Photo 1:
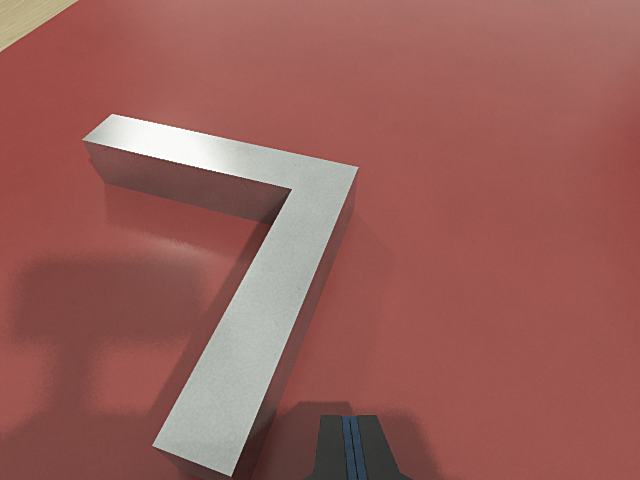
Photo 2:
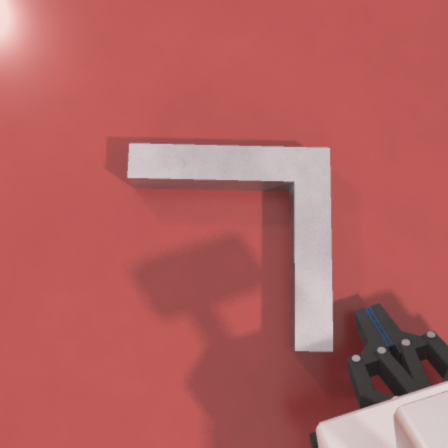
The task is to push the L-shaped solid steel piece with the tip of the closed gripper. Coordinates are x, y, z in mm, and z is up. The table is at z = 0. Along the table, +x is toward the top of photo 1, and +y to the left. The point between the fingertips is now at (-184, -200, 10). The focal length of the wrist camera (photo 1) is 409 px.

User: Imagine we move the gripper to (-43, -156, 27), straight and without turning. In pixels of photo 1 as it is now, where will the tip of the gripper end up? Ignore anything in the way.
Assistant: (247, 115)

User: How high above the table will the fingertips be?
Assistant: 27 mm

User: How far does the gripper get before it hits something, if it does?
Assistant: About 25 mm
